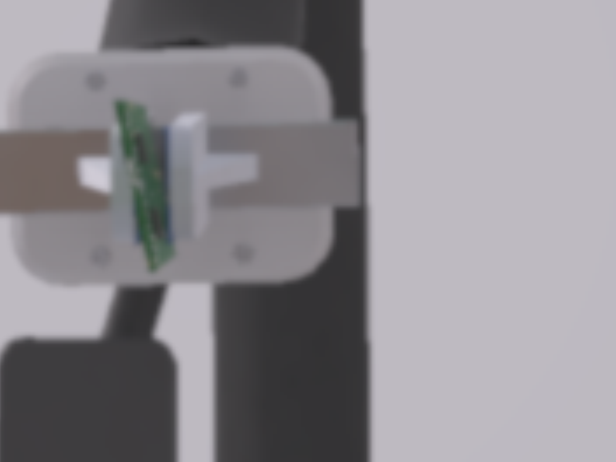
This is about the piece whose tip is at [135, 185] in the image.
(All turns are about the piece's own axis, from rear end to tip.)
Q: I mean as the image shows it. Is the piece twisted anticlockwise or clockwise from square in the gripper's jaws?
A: Anticlockwise
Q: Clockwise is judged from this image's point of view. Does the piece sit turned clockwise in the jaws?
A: No
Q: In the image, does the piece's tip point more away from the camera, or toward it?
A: Toward
